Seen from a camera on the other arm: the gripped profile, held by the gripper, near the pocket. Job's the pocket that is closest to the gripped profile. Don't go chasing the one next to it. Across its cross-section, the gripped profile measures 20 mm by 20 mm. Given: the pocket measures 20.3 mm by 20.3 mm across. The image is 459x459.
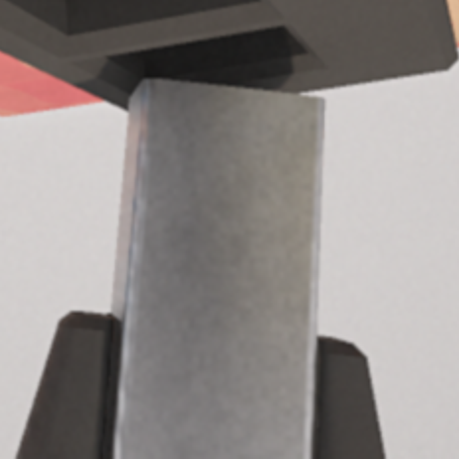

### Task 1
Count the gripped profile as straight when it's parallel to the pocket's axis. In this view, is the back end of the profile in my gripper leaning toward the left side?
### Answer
Yes

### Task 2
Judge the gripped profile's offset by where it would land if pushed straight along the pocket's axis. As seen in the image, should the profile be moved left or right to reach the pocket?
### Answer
Left

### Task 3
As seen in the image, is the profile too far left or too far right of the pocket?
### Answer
Too far right

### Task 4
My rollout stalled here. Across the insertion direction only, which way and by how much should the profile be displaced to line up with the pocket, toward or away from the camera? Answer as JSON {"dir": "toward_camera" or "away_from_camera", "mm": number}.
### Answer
{"dir": "toward_camera", "mm": 6.6}

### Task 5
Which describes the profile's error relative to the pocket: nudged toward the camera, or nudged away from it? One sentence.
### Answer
It's nudged away from the camera.

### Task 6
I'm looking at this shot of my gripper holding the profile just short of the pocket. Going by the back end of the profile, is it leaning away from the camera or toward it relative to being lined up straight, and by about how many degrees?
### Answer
Away from the camera, 3°

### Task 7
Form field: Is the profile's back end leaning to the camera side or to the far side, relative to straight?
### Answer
The back end leans 3° to the far side.

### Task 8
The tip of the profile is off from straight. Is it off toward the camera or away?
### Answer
toward
